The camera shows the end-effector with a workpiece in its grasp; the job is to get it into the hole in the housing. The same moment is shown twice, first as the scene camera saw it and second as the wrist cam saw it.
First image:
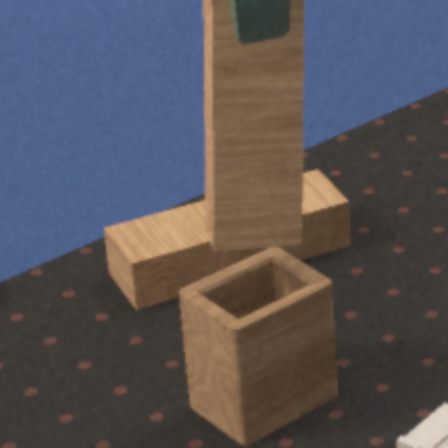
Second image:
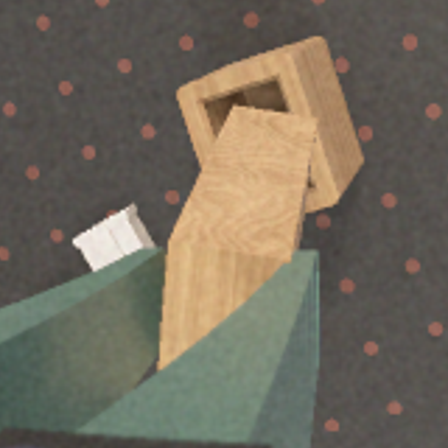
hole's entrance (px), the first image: [256, 286]
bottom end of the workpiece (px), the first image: [253, 236]
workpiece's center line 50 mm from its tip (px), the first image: [253, 63]
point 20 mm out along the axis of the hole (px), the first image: [251, 225]
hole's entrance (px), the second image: [256, 145]
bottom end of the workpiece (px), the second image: [267, 168]
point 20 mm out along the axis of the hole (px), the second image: [232, 165]
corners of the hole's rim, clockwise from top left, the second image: [201, 103], [276, 79], [312, 188], [238, 210]
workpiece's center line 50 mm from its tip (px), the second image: [238, 268]
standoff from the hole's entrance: 13 mm
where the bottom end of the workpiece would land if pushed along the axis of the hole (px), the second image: [281, 155]
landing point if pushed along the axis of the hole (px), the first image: [256, 275]
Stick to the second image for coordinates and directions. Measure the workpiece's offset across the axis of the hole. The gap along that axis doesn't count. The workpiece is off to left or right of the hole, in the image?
Right
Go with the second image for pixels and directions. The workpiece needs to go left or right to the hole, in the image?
Left
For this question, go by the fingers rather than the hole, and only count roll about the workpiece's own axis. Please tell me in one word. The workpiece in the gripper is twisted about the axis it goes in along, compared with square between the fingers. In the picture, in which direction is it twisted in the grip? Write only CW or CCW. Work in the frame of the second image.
CW
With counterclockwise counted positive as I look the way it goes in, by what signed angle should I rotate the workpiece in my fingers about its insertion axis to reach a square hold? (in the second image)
11.1°
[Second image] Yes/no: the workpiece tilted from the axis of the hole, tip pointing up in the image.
yes
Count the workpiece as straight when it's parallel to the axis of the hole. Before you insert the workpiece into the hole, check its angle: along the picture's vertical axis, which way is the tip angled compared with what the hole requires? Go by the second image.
Up
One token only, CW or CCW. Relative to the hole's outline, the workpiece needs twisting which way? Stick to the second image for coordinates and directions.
CCW
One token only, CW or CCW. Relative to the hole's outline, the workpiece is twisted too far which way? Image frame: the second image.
CW
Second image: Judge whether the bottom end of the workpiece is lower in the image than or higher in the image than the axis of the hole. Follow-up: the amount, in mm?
lower, 2 mm
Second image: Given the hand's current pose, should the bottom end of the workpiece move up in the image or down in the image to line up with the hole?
up
